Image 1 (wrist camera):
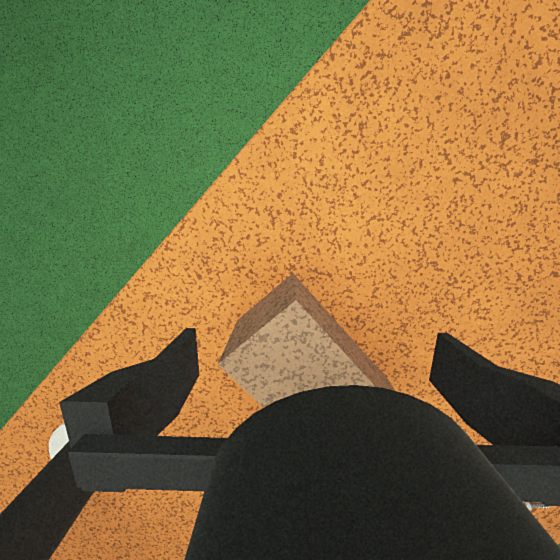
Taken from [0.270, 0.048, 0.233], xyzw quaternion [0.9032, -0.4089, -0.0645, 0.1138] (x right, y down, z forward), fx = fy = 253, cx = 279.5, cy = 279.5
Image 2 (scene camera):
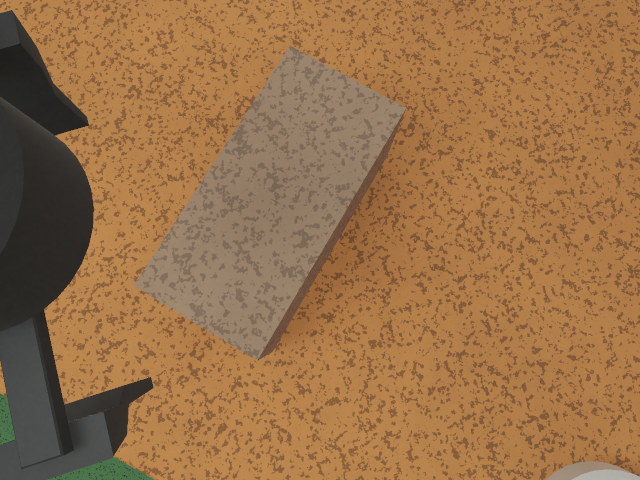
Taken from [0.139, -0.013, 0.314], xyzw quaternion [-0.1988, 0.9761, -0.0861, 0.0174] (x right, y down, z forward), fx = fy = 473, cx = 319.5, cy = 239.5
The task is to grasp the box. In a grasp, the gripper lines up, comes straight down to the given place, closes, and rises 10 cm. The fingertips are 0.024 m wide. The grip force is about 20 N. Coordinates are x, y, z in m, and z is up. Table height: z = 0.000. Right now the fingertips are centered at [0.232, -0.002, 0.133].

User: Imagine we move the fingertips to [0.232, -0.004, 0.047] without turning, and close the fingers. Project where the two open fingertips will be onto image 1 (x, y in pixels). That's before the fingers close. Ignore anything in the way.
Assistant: [237, 294] and [372, 296]

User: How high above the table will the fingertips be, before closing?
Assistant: 0.047 m

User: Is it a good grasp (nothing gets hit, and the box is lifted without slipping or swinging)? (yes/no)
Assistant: no
